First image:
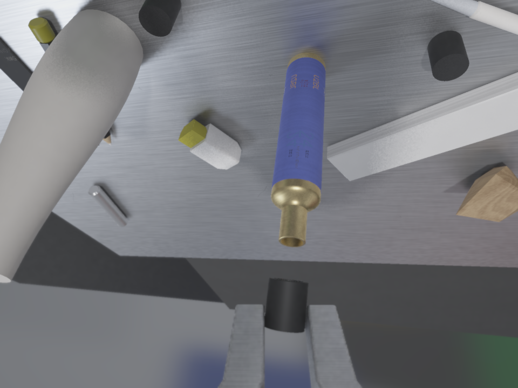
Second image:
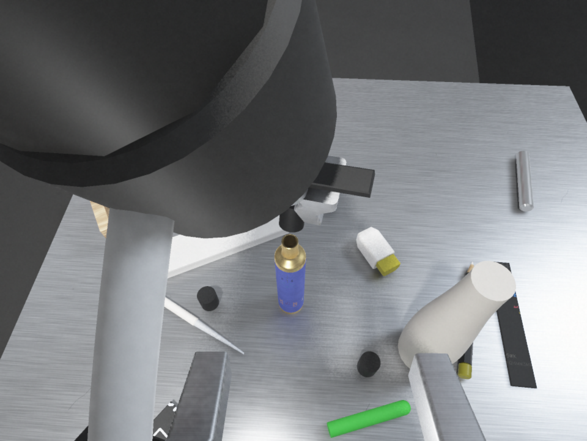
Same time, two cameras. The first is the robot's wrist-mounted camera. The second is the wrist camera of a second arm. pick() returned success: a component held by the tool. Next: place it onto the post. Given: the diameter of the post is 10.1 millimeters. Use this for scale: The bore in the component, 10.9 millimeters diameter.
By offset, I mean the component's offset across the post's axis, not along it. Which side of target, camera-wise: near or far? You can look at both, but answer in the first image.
Far.

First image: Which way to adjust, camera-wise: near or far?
Near.

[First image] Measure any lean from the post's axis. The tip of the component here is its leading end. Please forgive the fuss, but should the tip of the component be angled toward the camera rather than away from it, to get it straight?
No

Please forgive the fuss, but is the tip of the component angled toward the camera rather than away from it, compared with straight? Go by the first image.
Yes

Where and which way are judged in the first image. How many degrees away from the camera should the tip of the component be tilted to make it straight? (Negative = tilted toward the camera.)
19°
